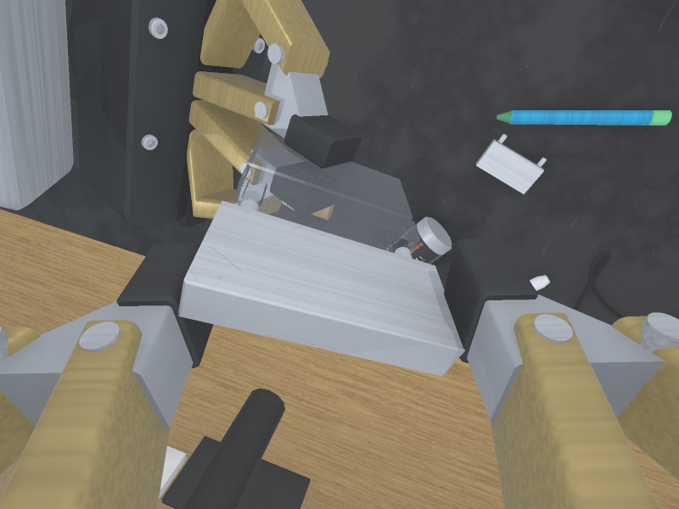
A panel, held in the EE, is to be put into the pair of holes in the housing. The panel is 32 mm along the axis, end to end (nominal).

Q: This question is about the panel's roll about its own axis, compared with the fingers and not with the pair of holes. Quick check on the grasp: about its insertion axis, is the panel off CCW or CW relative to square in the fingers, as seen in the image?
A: CW

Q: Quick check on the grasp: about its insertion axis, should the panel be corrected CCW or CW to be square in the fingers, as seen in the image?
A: CCW

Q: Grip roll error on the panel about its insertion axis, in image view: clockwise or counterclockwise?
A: clockwise
